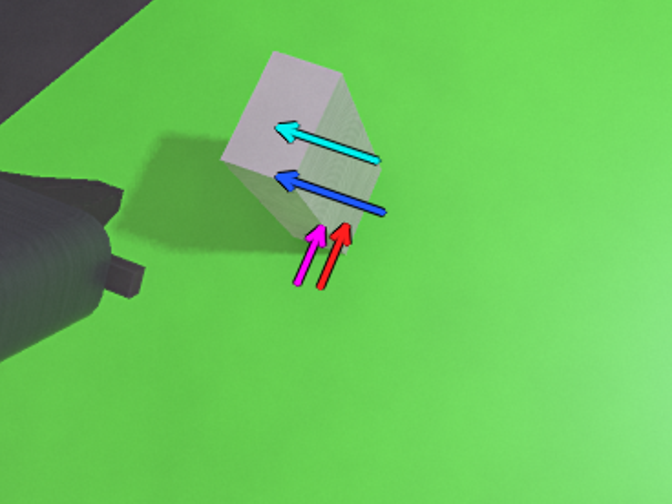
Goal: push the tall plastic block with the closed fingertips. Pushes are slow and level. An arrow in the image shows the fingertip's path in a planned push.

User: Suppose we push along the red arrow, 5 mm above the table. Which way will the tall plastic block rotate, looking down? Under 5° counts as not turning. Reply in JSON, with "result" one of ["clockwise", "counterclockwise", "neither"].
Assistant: {"result": "counterclockwise"}
